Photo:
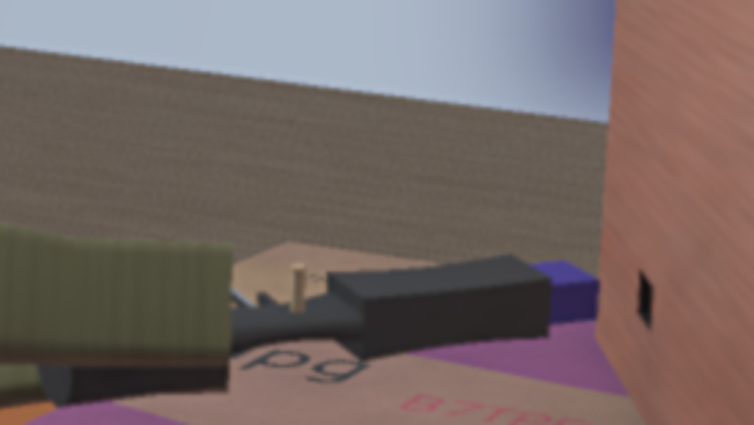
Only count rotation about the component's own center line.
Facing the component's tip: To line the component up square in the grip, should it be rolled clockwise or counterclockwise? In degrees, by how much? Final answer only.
28.6 degrees clockwise
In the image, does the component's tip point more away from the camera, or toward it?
Away
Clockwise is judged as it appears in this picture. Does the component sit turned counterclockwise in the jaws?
No
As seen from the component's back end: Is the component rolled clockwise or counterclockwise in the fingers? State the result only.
Clockwise
